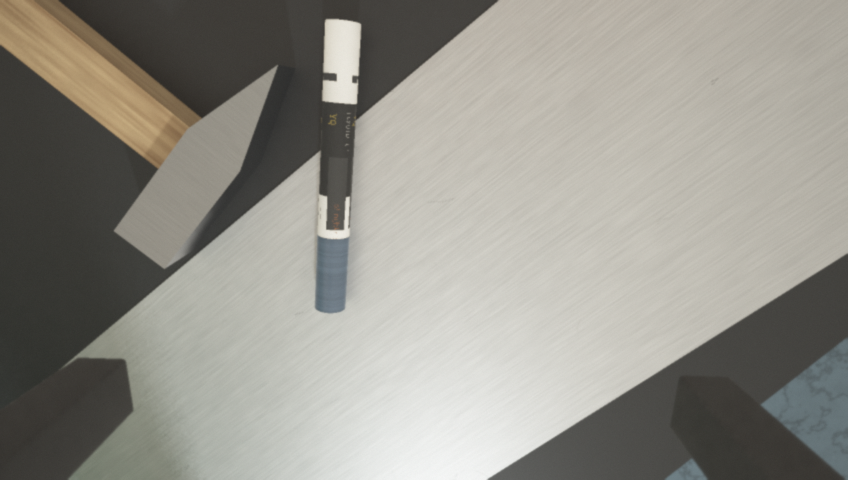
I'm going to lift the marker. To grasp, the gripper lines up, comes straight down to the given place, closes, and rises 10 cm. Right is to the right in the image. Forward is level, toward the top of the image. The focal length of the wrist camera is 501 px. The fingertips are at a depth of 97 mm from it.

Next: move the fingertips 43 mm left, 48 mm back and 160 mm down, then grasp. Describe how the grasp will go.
It's held firmly, and lifts cleanly.
